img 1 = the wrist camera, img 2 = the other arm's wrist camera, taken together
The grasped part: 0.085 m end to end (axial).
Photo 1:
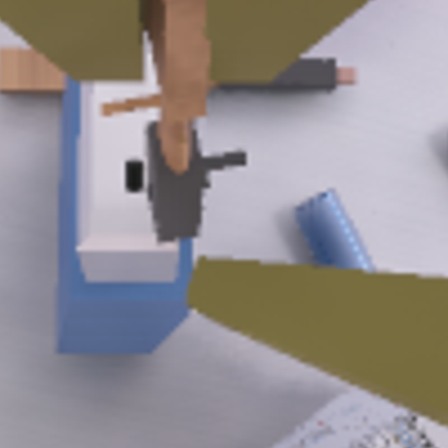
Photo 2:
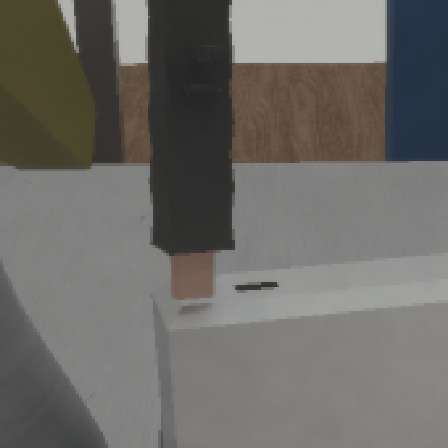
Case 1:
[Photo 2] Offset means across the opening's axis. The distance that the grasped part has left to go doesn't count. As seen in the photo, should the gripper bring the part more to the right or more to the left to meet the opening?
It should bring it more to the right.
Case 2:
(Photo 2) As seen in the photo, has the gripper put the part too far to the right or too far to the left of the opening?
It has put it too far to the left.
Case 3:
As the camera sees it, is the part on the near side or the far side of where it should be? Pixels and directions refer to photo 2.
the near side
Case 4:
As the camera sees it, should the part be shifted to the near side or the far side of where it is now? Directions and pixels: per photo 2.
the far side
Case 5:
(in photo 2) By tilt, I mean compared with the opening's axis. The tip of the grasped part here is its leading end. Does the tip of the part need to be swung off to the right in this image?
Yes.
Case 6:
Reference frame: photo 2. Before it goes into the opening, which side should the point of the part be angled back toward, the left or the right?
It should be angled back toward the right.
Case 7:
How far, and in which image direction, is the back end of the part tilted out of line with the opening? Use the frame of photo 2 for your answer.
2.7° to the right
